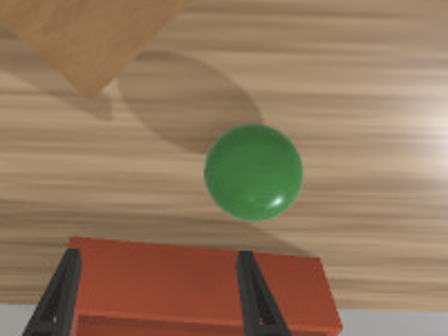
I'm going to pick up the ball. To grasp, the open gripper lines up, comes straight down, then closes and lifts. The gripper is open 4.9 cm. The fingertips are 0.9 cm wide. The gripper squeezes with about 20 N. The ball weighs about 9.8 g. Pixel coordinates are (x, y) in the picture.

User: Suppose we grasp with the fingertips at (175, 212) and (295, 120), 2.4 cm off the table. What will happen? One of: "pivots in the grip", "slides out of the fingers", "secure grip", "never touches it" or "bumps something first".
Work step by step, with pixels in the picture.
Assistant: Way in: clear.
The fingers overlap it by 0.5 cm from their tips.
They meet a corner or a slope.
That's too steep for friction to hold.
Answer: slides out of the fingers
